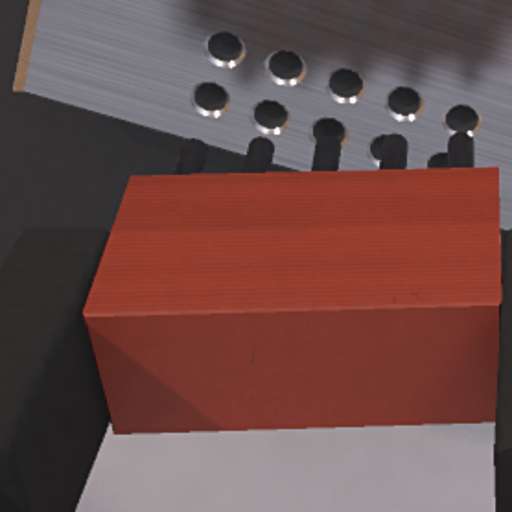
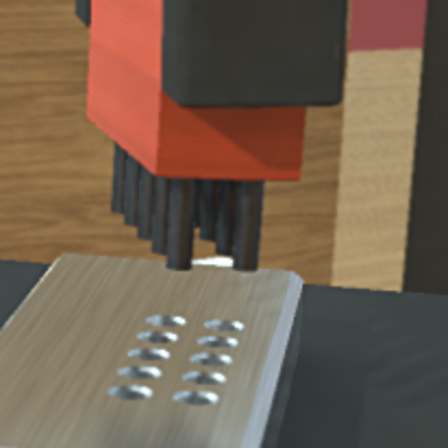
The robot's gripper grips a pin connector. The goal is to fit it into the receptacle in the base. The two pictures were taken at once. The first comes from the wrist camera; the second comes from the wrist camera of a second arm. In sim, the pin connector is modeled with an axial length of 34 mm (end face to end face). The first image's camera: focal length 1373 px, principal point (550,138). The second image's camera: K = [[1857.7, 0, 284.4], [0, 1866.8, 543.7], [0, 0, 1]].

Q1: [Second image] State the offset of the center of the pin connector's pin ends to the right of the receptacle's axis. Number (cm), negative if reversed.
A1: -0.06

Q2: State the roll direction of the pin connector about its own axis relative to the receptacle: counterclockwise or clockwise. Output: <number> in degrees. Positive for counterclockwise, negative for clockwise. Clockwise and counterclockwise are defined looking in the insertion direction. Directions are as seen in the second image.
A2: 21

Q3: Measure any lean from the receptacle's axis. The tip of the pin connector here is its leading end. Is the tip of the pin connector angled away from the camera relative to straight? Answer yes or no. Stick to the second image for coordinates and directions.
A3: no

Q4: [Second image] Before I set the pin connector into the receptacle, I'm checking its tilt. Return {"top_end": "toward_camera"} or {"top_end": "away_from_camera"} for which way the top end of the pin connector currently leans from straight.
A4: {"top_end": "away_from_camera"}

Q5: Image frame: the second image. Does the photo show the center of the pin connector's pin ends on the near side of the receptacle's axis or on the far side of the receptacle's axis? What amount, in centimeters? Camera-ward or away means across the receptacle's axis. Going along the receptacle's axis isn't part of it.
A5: 0.09 cm to the far side

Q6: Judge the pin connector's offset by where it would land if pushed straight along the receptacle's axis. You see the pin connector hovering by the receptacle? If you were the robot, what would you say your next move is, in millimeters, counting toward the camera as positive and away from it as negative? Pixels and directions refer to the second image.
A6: +0.9 mm

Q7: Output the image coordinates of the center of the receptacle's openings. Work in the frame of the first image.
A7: (336,110)

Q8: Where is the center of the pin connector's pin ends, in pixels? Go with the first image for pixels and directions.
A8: (331,172)

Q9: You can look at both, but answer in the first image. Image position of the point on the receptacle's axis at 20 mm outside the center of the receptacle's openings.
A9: (318,198)

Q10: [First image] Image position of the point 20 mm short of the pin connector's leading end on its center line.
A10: (315,279)

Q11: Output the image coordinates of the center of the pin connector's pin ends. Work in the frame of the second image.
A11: (180,238)

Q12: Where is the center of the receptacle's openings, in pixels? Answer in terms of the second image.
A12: (179,356)

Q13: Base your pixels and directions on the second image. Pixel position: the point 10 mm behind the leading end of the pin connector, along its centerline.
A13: (185,158)

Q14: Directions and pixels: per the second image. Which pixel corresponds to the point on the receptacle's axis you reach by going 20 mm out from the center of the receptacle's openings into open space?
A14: (186,200)

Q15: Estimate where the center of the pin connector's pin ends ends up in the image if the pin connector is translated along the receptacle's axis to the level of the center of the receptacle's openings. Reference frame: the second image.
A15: (175,354)

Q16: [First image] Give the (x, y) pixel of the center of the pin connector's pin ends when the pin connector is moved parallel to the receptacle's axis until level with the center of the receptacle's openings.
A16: (344,108)
